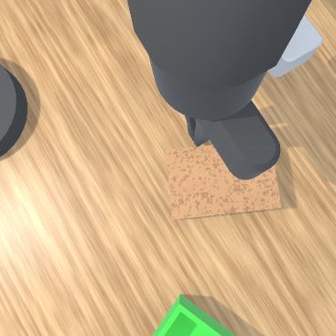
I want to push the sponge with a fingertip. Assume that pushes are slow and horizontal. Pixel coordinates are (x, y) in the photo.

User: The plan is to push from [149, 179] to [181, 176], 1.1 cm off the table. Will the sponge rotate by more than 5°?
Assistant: No.
